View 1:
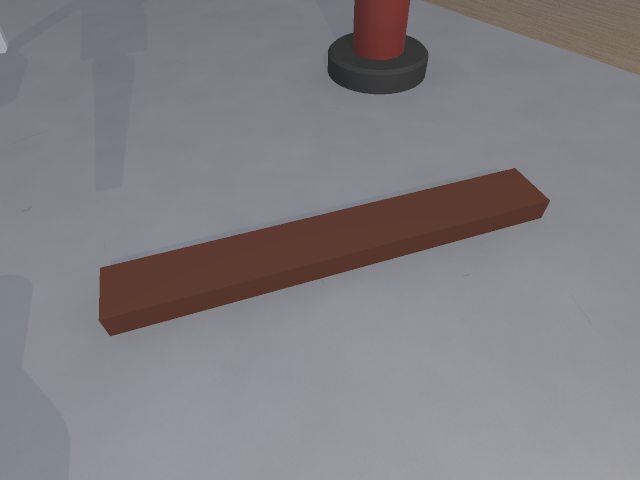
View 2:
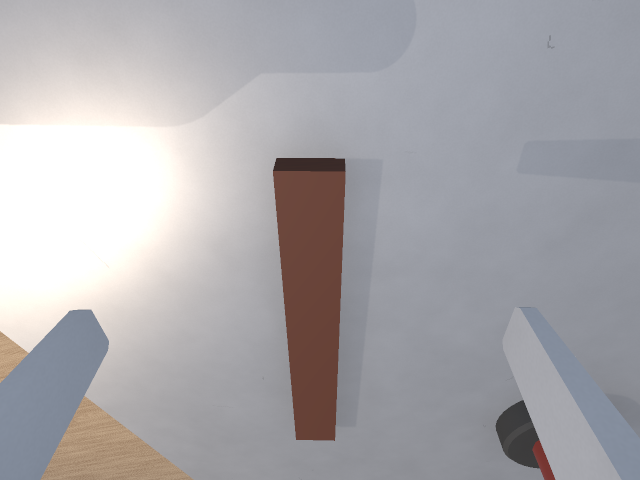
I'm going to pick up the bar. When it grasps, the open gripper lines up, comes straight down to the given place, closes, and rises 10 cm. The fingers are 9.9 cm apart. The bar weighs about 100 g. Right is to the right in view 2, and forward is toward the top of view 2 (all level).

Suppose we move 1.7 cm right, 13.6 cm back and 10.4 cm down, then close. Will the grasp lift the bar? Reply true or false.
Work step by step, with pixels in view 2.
Open fingertips: (268, 340) and (415, 339)
Their height above the table: 0.4 cm
Way in: clear.
The fingers overlap it by 1.0 cm from their tips.
Width at the pads: 3.2 cm
Once gripped, the pads press on it head-on.
Weight: about 100 g
Center of mass: (313, 337), 0.7 cm horizontally from the middle of where it's gripped
The pads can hold that.
Answer: true

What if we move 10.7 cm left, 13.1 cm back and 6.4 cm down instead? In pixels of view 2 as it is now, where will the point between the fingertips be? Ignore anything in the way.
(131, 386)

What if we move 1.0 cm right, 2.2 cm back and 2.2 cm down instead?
(338, 318)

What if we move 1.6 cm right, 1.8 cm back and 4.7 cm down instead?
(354, 259)

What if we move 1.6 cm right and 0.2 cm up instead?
(365, 332)

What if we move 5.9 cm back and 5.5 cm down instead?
(312, 319)

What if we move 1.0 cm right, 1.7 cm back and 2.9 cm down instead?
(336, 292)

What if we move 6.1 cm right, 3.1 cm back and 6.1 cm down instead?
(459, 264)
